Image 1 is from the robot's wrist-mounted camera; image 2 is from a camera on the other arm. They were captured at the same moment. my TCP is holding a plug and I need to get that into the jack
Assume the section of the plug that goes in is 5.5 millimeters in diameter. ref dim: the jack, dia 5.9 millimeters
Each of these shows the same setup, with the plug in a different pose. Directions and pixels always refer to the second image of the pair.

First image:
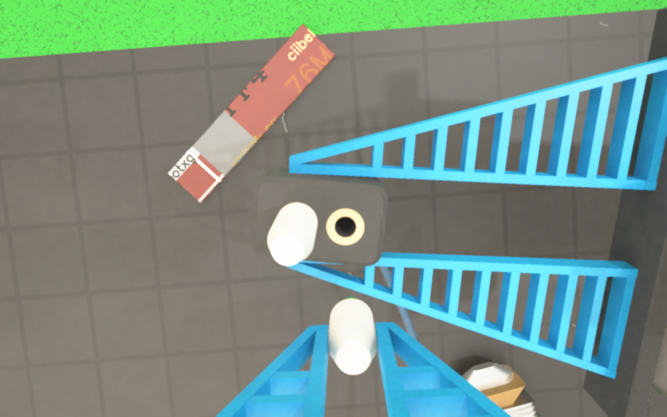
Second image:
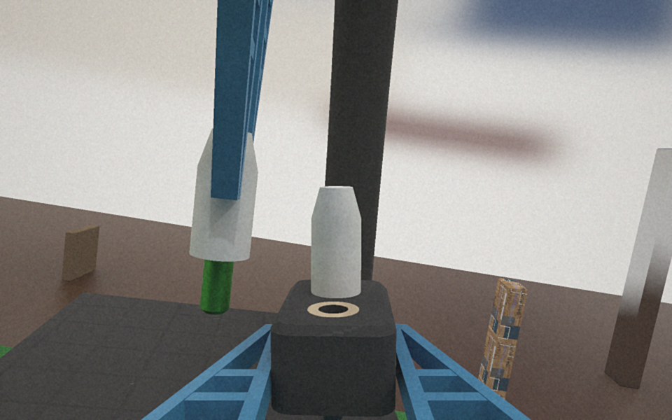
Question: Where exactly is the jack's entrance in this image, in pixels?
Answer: (333, 309)
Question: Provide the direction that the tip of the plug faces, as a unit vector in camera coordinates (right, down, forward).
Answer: [-0.12, 0.99, 0.09]

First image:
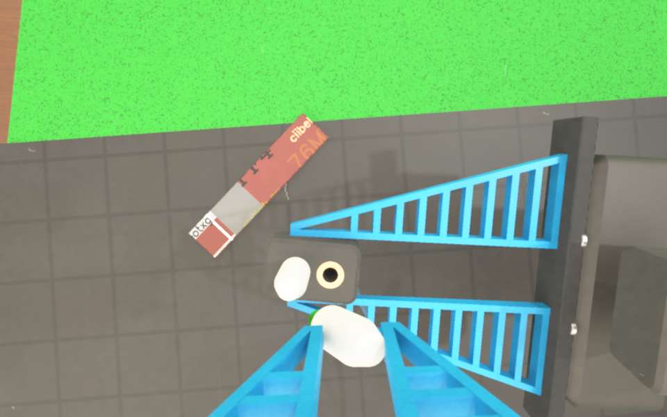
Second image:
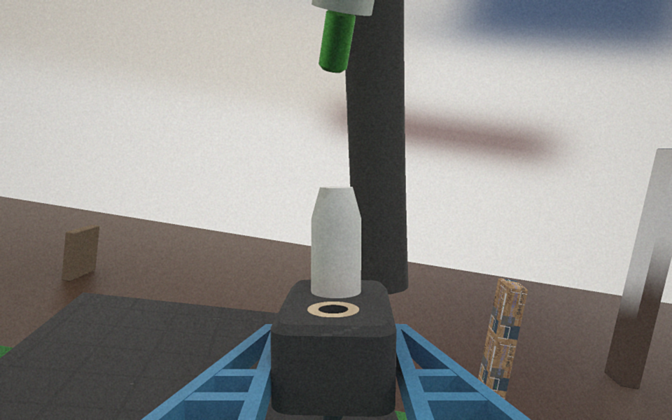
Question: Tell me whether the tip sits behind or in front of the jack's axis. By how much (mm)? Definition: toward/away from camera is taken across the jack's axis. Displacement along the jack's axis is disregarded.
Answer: behind, 2.5 mm
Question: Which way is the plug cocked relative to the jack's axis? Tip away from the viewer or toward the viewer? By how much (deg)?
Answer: away, 22.4°
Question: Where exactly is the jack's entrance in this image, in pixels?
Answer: (333, 309)
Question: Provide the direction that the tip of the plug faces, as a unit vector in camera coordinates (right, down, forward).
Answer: [-0.16, 0.87, 0.46]

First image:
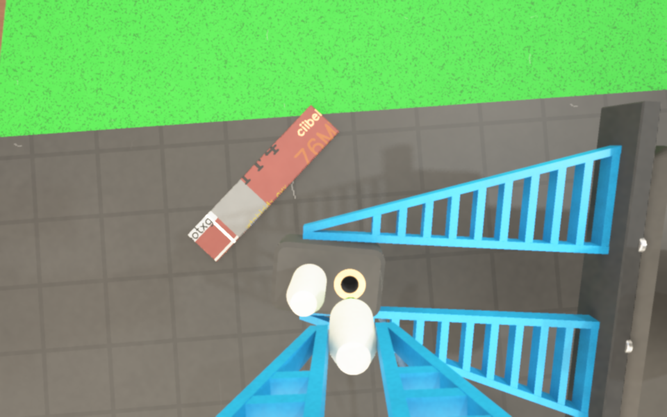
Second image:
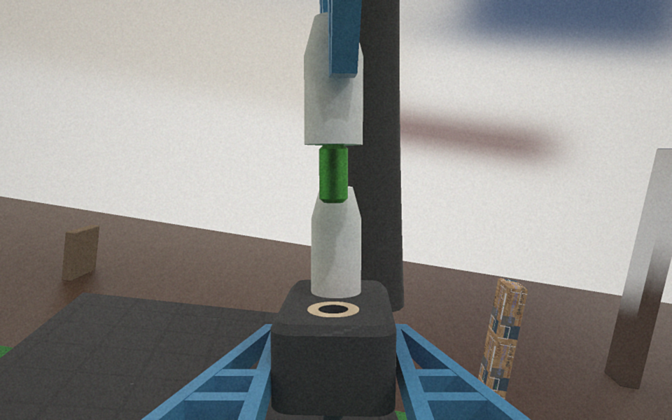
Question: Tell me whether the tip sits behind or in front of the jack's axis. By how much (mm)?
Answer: 0.0 mm
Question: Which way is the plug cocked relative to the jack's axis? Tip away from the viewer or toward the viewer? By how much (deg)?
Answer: 0.0°
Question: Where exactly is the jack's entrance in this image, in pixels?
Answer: (333, 309)
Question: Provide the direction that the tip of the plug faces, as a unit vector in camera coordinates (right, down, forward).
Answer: [0.00, 1.00, 0.10]
